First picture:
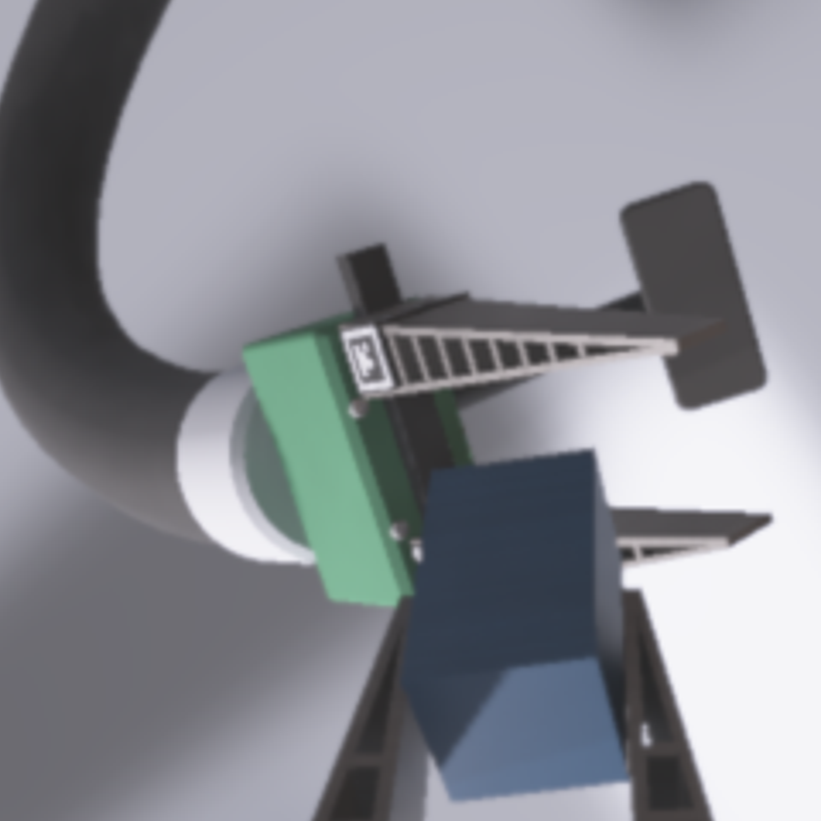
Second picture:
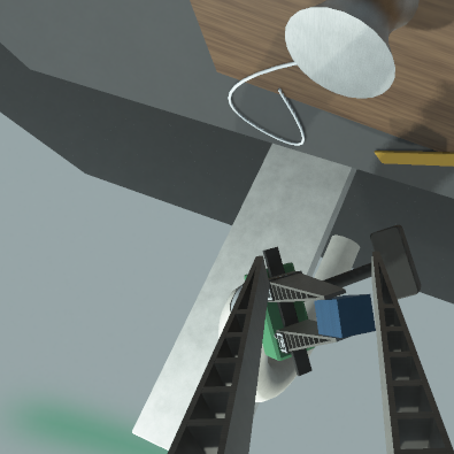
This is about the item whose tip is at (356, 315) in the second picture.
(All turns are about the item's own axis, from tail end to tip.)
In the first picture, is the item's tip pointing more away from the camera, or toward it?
away
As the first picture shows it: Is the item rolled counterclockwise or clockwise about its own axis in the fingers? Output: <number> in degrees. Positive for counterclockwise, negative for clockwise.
8.3
